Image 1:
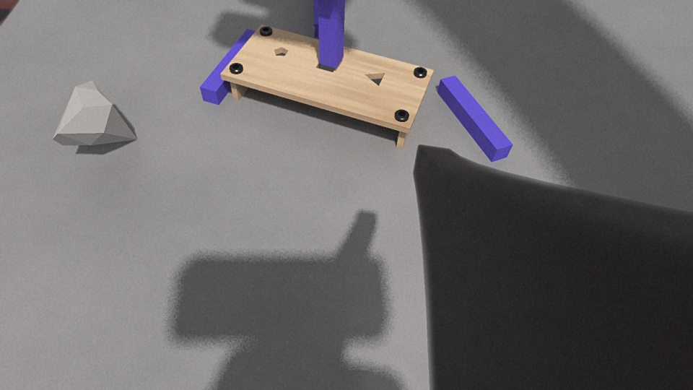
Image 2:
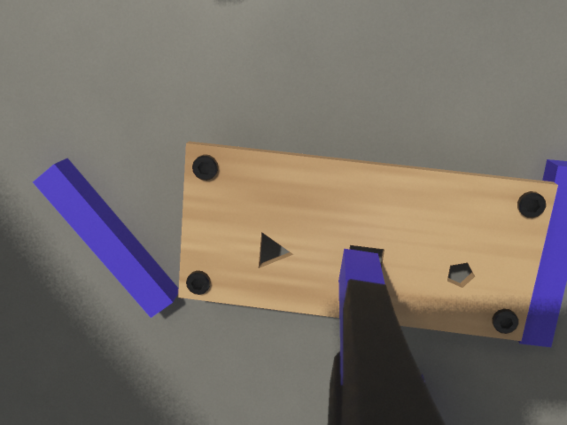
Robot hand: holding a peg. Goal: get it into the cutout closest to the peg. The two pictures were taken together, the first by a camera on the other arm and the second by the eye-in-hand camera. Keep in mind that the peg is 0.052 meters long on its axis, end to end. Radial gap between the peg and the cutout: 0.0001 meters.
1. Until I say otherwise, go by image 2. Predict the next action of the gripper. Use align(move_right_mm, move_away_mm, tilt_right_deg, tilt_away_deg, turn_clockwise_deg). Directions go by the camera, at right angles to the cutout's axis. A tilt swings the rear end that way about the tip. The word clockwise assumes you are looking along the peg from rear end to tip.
align(1.8, 0.3, -1, 2, -2)
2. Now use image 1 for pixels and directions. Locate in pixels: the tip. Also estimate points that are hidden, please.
x=331, y=60
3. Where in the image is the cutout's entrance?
x=327, y=64
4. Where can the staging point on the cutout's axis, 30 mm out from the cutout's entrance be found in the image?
x=328, y=8
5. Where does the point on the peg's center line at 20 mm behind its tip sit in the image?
x=331, y=24
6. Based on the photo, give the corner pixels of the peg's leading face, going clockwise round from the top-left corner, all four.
x=326, y=52, x=343, y=57, x=336, y=68, x=319, y=63
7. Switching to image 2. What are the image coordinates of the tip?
x=358, y=266
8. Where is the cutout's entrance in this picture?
x=364, y=263
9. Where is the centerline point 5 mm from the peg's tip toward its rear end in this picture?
x=358, y=273
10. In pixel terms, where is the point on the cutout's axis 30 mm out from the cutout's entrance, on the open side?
x=371, y=313
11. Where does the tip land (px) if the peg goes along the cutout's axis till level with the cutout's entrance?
x=357, y=262
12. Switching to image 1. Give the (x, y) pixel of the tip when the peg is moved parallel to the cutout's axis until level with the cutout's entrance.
x=331, y=65
